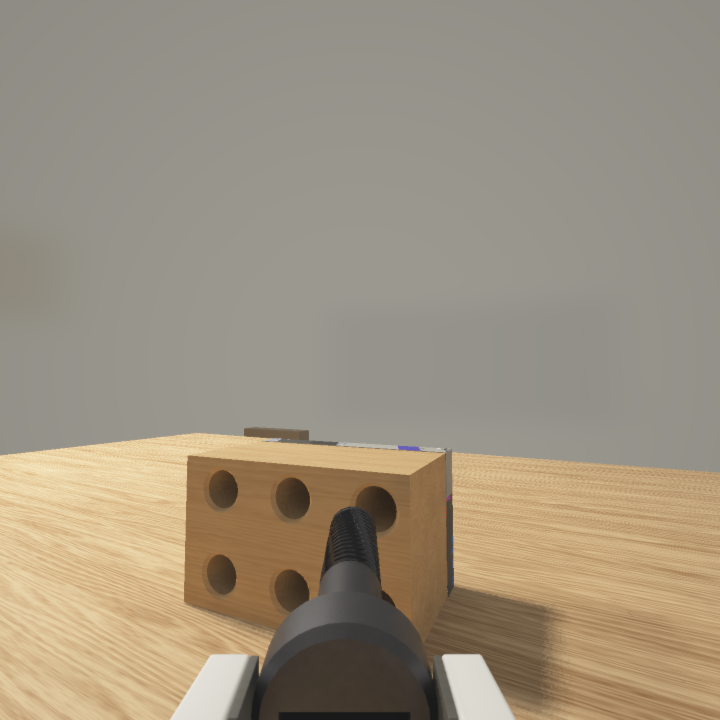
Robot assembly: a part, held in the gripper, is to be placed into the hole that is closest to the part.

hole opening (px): [373, 510]
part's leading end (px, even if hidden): [352, 528]
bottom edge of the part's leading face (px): [352, 549]
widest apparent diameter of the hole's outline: 48 px
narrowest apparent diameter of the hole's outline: 40 px
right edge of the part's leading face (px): [374, 527]
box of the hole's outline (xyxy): [353, 486, 395, 533]
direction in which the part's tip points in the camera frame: [0.00, 0.00, 1.00]
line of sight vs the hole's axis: 28 deg
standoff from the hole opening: 22 mm
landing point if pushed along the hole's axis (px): [372, 514]

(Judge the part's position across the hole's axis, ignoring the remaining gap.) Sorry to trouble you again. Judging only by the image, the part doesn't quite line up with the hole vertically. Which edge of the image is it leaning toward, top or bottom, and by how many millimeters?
Bottom, 2 mm

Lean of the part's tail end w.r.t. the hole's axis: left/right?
right

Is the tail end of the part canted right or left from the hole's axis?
right

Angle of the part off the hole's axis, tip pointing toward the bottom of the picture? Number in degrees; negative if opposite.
-4

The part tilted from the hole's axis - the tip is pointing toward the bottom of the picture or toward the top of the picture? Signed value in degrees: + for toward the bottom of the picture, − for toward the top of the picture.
-4
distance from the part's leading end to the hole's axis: 2 mm
